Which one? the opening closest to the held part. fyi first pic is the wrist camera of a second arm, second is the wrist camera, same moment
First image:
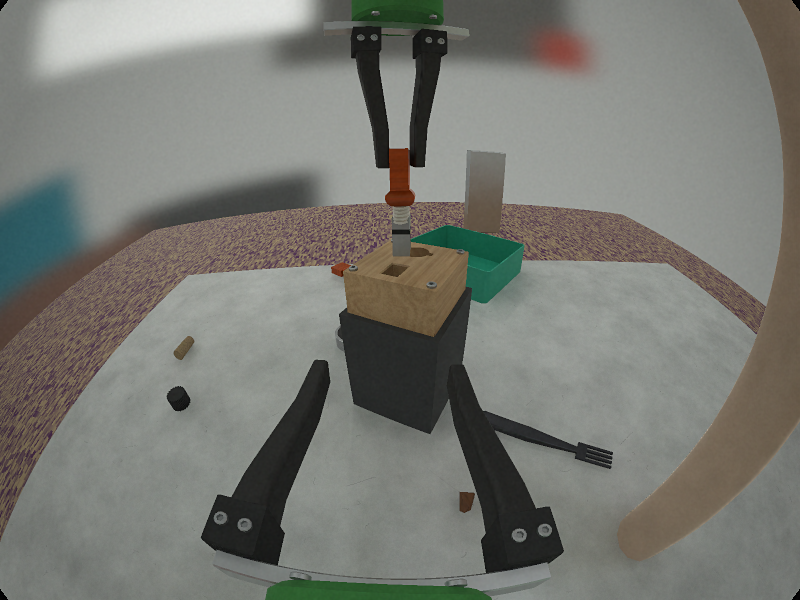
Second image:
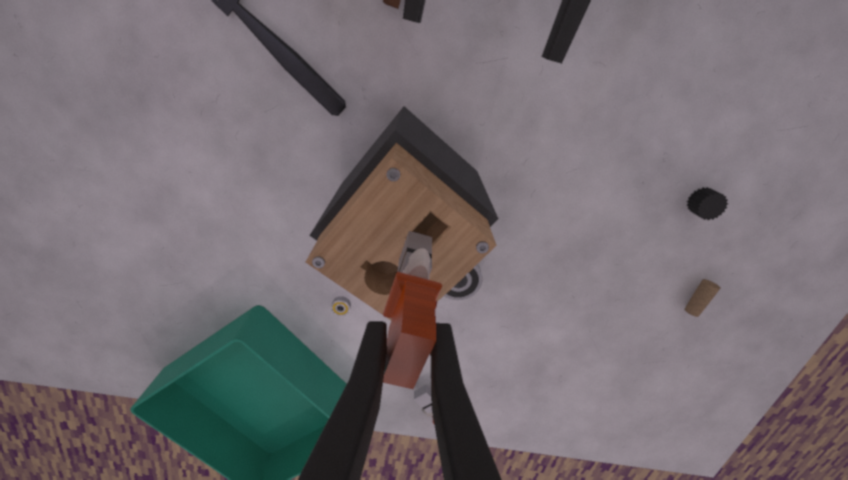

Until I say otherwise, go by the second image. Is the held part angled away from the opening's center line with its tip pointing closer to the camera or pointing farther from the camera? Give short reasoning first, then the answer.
Tip at (415, 247)
50 mm back along its center line: (410, 316)
If it were straight, that would be at (412, 305)
The difference has a component of 11.2 px farther from the camera
At about 2.11 px/mm, that's 11.2 / 2.11 = 5.3 mm
Its rear end leans asin(5.3 / 50) = 6° that way, so its tip points closer to the camera
So: closer
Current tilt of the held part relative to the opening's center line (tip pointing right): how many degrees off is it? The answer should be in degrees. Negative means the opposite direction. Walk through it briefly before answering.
Tip at (415, 247)
50 mm back along its center line: (410, 316)
If it were straight, that would be at (412, 305)
The difference has a component of 2.2 px left
At about 2.56 px/mm, that's 2.2 / 2.56 = 0.9 mm
Its rear end leans asin(0.9 / 50) = 1° that way, so its tip points right
So: 1
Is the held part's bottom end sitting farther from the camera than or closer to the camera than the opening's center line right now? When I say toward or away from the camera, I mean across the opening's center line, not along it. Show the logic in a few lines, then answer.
The second image: tip at (415, 247), opening at (427, 232)
The first image: tip at (402, 253), opening at (394, 269)
Let g be the gap along the axis, d the offset away from the second image's camera, and s the offset to the right in the second image
s ≈ -6.3 mm
In the second image it looks 7.5 mm out along the axis: 0.42 g + 0.91 d + 0.03 s = 7.5
In the first image it looks 11.6 mm out along the axis: 0.91 g + 0.41 d - 0.09 s = 11.6
Solving: g = 10.5 mm, d = 3.6 mm
So: farther
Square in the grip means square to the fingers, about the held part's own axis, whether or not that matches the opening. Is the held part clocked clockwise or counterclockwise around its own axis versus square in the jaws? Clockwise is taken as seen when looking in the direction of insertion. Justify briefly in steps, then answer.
Across its tip, its midline runs from (404, 244) to (426, 250)
Square in the fingers, that would run from (404, 247) to (426, 247)
So it's rolled about 16° clockwise
So: clockwise
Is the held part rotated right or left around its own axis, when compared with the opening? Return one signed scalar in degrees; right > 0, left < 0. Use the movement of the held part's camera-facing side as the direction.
-23
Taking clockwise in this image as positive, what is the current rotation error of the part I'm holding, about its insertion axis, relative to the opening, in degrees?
-23°
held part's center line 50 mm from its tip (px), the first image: (400, 182)
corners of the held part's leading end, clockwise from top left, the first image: (395, 250), (410, 250), (409, 256), (393, 256)
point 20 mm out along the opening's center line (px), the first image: (394, 243)
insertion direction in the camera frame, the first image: [0.02, 0.86, 0.51]
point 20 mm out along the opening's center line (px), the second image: (428, 249)
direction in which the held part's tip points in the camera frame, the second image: [0.02, -0.53, 0.85]
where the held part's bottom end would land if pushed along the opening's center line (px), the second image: (415, 238)
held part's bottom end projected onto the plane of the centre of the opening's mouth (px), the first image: (402, 266)
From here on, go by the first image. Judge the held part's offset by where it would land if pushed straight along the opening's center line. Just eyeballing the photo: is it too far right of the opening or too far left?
It's too far right.
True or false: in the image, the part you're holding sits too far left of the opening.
False
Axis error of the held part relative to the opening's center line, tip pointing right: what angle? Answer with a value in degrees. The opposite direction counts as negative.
0
